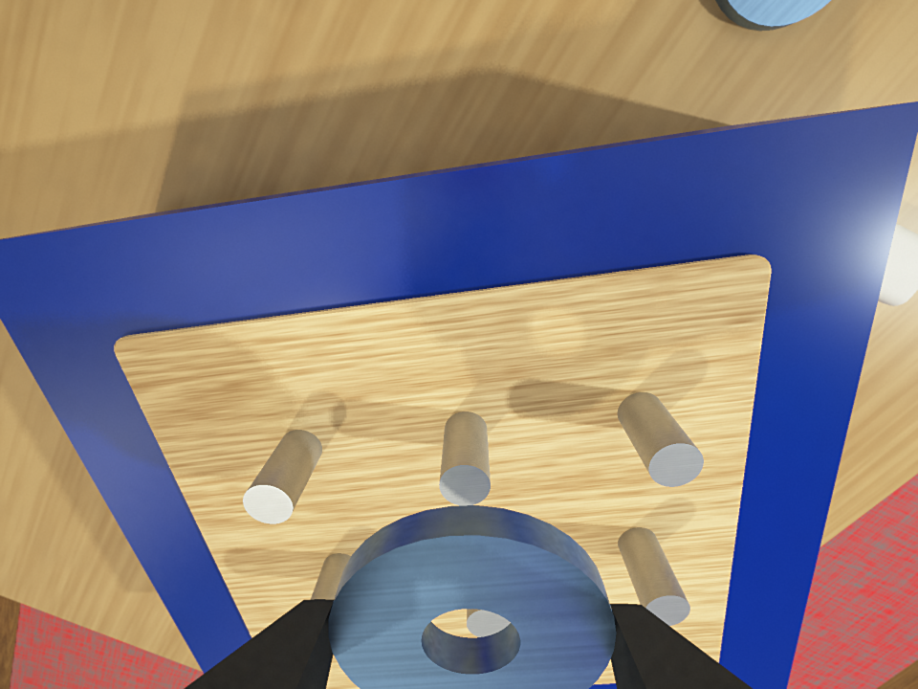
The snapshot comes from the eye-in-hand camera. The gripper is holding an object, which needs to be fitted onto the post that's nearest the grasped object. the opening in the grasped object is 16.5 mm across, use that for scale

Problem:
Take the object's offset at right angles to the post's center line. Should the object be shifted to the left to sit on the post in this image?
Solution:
Yes
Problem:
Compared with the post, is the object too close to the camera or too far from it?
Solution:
Too far
